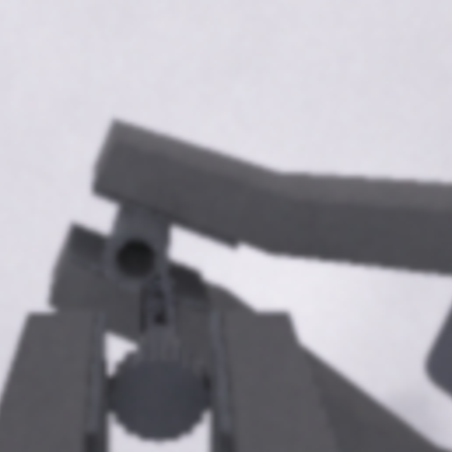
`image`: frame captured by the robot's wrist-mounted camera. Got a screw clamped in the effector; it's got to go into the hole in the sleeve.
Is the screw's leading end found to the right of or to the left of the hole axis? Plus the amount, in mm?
Right, 3.6 mm
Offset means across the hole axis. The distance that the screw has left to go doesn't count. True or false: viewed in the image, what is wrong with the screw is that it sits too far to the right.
True
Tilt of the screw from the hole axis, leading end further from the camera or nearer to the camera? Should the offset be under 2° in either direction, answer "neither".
Nearer
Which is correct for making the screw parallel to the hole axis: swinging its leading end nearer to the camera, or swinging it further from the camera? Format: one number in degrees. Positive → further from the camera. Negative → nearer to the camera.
+12
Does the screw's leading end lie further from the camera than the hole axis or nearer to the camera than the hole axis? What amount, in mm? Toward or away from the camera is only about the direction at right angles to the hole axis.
Further, 1.7 mm
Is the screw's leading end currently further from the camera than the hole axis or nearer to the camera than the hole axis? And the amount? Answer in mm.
Further, 1.7 mm
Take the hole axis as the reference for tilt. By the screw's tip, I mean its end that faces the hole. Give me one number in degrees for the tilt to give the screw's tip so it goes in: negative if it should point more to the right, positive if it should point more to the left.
-3°
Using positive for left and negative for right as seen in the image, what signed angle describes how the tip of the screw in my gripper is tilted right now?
3°
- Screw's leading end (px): x=158, y=289
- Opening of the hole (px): x=136, y=260
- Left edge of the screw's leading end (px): x=140, y=287
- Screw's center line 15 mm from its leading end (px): x=158, y=346
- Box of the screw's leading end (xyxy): [140, 273, 176, 304]
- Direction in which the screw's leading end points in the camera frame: [-0.01, -0.53, 0.85]
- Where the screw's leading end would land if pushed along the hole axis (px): x=159, y=275
